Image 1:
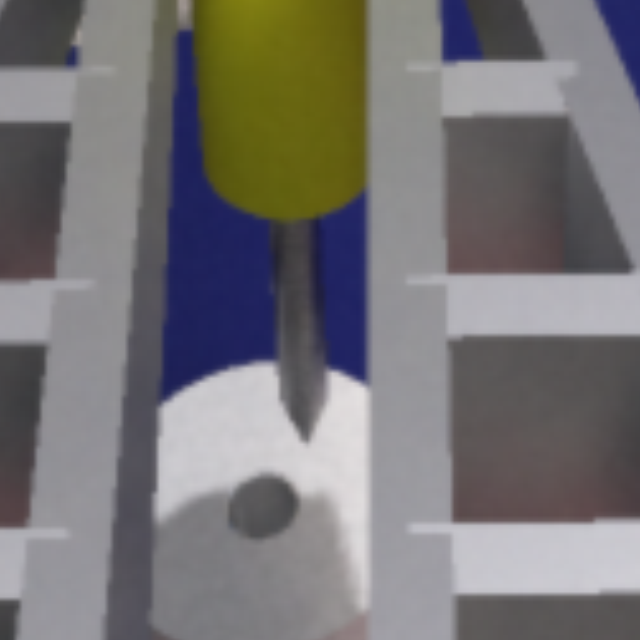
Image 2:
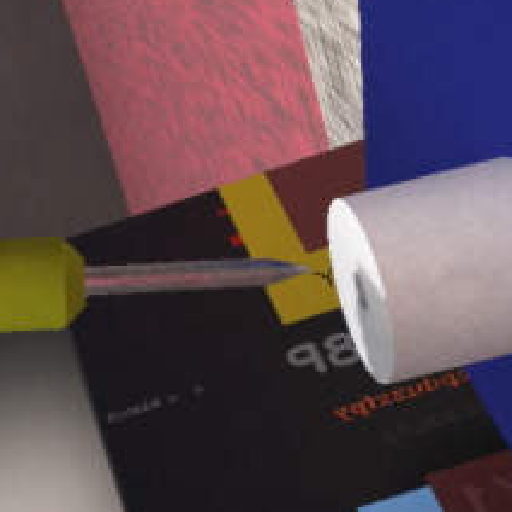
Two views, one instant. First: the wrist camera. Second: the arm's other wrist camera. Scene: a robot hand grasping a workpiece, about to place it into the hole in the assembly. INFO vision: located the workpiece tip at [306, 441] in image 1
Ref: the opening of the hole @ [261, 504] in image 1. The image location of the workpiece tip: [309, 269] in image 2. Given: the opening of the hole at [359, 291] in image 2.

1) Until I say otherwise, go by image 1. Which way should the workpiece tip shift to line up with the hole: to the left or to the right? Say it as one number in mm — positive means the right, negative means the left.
-3
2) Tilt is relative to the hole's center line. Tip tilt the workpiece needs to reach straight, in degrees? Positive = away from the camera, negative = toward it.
+4°
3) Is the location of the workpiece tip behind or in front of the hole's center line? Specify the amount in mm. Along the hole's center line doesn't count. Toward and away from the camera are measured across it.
0 mm
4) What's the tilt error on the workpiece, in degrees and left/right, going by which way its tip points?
10° left
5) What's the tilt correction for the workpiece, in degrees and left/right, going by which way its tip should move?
10° right
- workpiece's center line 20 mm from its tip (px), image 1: [293, 193]
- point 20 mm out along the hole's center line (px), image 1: [184, 311]
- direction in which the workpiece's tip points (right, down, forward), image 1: [0.02, 0.73, 0.68]
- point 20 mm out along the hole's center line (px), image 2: [151, 344]
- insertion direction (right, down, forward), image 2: [0.97, -0.25, -0.06]
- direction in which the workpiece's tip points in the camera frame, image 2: [1.00, -0.05, -0.05]
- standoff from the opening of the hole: 4 mm
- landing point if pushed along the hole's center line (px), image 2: [354, 258]
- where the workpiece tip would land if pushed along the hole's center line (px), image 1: [320, 479]
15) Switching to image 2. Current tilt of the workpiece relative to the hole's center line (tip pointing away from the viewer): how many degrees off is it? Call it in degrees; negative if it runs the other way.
1
